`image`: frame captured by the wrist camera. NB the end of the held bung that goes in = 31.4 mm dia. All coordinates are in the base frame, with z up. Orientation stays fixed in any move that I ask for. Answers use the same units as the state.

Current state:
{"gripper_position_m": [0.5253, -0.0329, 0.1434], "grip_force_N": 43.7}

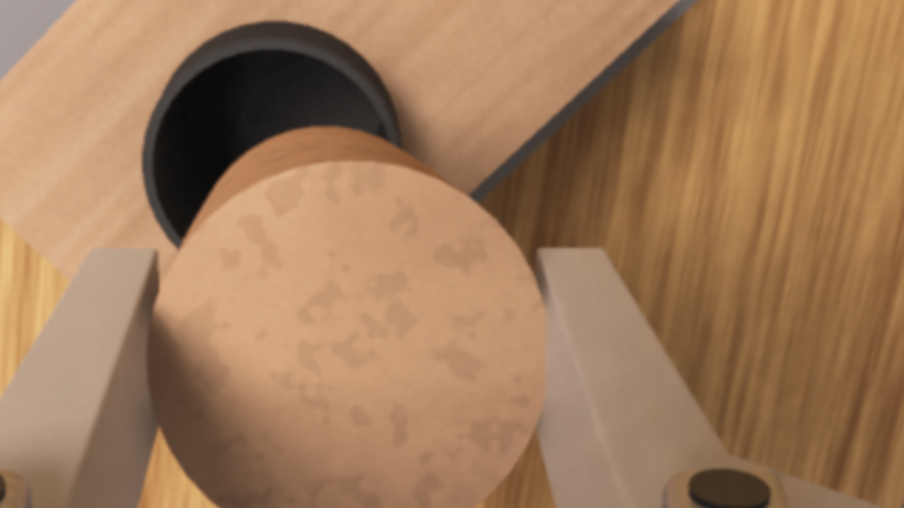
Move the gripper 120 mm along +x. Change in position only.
[0.1200, 0.0000, 0.0000]
